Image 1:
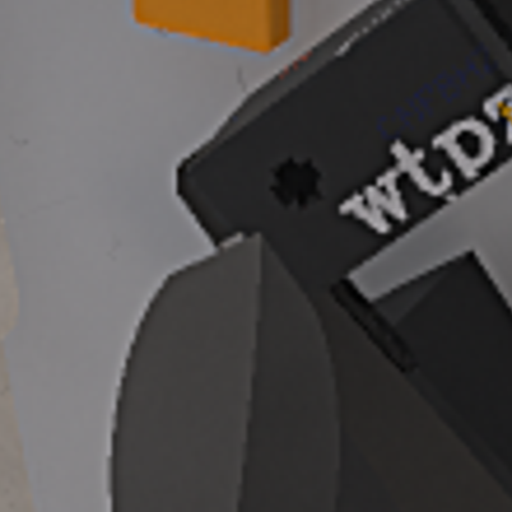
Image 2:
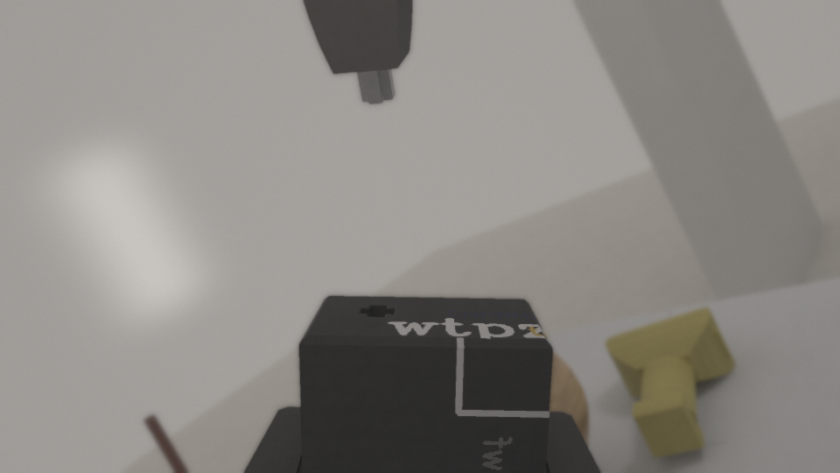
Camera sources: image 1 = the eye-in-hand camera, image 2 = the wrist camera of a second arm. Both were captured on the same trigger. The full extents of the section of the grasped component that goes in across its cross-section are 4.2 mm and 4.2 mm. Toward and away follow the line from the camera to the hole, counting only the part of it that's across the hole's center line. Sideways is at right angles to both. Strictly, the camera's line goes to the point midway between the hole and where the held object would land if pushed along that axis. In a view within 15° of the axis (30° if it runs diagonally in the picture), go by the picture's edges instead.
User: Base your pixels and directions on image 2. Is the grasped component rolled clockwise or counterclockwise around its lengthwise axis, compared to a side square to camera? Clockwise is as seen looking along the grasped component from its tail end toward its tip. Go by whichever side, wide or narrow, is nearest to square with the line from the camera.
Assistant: Clockwise
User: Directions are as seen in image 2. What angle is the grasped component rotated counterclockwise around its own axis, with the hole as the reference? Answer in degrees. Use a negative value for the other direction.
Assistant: -10
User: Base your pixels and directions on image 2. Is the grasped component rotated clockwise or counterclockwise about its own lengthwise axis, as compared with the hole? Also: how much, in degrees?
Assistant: Clockwise, 10°
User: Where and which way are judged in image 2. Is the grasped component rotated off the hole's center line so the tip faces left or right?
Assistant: Right
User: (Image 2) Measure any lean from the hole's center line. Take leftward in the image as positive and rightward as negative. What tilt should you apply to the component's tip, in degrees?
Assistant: 9°
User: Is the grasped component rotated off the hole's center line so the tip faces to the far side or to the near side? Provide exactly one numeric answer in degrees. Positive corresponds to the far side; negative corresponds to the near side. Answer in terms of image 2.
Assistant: +18
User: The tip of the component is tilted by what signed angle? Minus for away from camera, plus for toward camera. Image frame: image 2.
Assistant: -18°
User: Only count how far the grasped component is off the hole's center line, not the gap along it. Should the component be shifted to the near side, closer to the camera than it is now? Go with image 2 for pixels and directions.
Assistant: Yes
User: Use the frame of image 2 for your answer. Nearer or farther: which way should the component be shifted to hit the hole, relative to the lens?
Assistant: Nearer
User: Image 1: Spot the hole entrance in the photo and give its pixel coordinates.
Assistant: (297, 183)
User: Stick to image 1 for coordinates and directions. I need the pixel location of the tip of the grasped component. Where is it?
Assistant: (245, 255)
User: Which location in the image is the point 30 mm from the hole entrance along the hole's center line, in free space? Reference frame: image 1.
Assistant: (250, 271)
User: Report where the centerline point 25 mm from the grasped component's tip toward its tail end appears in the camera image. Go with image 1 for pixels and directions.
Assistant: (225, 467)
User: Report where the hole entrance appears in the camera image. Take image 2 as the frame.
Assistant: (377, 310)
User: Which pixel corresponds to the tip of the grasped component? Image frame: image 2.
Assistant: (379, 99)
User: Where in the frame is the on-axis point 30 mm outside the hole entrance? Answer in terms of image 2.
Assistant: (376, 90)
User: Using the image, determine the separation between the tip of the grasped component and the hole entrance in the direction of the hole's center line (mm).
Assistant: 28.9 mm
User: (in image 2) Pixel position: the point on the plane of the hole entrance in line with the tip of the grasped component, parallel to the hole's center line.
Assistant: (379, 308)
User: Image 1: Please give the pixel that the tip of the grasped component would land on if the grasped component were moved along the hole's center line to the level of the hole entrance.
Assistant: (291, 173)
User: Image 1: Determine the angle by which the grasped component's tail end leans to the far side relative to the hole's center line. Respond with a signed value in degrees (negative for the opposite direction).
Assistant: +15
